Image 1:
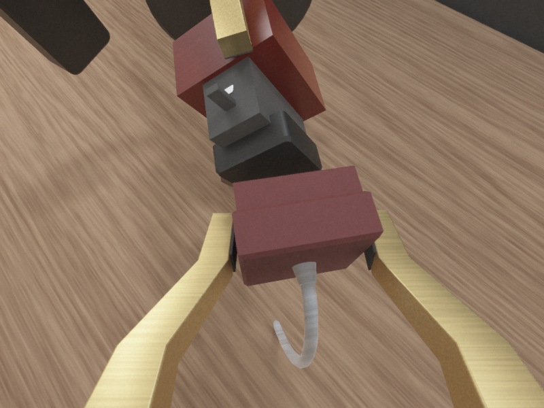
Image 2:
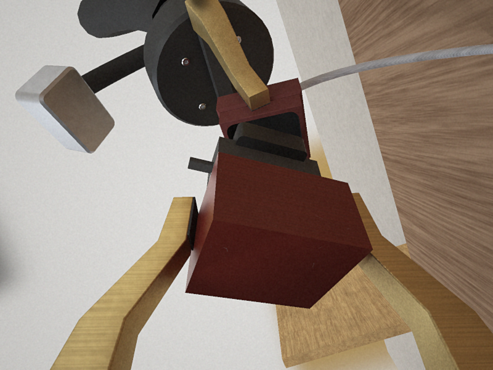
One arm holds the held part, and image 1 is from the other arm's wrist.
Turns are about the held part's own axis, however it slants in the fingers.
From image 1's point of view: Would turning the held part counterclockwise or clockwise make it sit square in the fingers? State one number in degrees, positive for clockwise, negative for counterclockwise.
19

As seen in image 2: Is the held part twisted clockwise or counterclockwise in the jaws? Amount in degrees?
19 degrees clockwise

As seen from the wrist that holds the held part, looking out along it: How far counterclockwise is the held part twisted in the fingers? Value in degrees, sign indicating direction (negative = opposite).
-19

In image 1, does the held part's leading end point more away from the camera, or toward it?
toward

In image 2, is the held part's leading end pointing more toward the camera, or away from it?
away
